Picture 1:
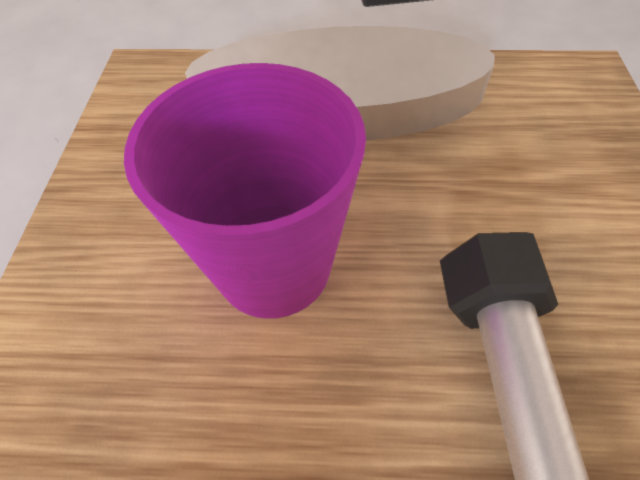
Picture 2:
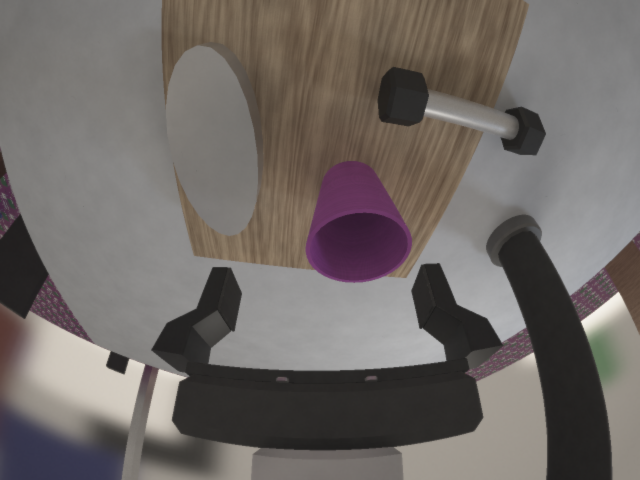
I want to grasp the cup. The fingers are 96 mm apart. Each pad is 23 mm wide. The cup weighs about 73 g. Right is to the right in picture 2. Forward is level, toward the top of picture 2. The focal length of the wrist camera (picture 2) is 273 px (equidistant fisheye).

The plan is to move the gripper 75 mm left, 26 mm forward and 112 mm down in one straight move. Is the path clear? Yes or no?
Yes

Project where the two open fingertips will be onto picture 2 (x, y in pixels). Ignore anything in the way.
[180, 150] and [290, 138]

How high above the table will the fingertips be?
40 mm

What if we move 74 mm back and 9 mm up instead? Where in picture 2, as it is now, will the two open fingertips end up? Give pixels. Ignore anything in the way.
[259, 348] and [389, 347]

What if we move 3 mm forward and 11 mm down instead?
[239, 260] and [412, 257]

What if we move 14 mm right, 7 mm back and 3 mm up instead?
[264, 293] and [436, 289]

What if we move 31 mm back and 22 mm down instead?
[253, 282] and [396, 279]
